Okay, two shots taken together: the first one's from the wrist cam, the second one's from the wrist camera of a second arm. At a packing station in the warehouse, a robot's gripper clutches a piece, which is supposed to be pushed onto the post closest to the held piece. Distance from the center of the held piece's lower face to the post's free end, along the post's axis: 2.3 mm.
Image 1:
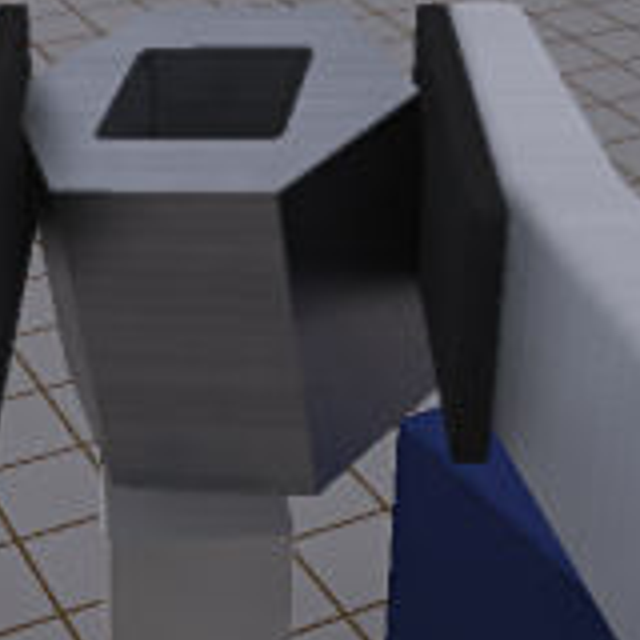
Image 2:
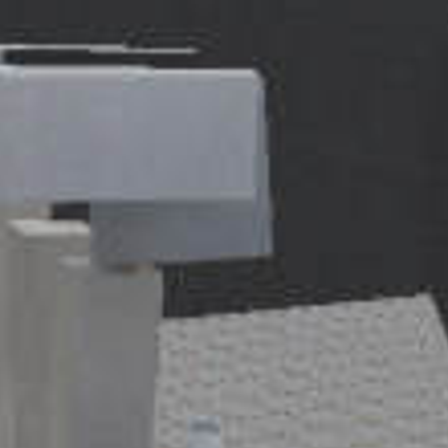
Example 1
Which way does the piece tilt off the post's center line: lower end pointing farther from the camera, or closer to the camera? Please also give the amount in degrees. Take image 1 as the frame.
Farther, 5°
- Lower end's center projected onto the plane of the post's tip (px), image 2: (182, 273)
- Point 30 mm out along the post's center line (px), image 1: (194, 98)
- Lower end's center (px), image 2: (183, 257)
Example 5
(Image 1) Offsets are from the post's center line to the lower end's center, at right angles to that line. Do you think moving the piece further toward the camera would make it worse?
No
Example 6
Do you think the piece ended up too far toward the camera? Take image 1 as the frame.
No
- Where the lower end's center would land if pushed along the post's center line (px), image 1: (250, 404)
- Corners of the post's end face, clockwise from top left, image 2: (57, 257), (138, 257), (165, 274), (80, 274)
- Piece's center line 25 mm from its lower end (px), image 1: (207, 91)
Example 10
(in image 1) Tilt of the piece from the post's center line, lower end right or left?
Right
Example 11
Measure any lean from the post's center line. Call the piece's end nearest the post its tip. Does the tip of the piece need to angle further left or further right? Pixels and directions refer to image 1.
Further left
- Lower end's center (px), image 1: (251, 378)
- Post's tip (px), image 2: (110, 265)
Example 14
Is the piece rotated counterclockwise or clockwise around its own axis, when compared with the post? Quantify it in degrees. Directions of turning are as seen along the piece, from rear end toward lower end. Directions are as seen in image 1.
Clockwise, 20°
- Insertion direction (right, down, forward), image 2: [-0.05, 0.99, 0.10]
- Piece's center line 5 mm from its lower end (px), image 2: (181, 222)
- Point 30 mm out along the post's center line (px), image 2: (121, 61)
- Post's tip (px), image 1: (193, 483)
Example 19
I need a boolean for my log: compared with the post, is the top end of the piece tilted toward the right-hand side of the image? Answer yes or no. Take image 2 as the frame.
no
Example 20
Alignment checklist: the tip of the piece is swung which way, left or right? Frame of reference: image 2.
right
